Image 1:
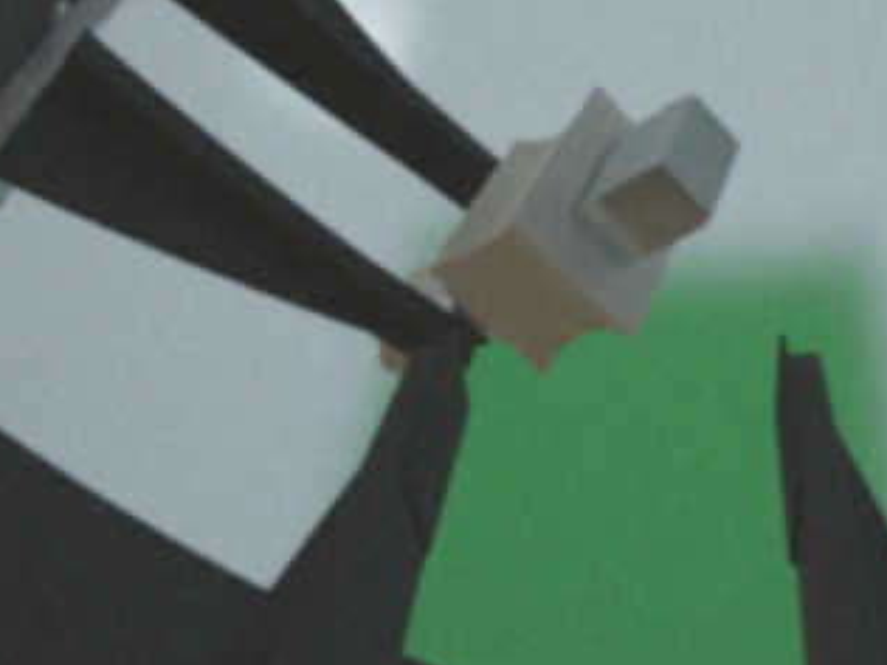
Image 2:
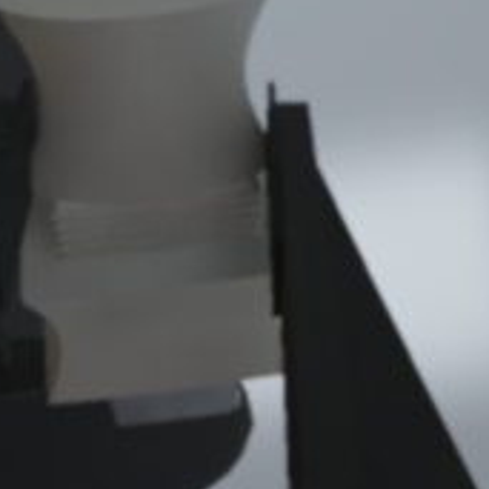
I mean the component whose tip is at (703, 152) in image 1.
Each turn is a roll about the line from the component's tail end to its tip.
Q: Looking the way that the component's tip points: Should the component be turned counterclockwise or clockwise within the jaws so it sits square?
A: Clockwise
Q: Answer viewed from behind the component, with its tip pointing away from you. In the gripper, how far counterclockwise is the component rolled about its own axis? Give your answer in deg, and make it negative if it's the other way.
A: 10
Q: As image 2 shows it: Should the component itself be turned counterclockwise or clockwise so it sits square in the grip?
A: Clockwise
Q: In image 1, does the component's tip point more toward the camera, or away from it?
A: Toward
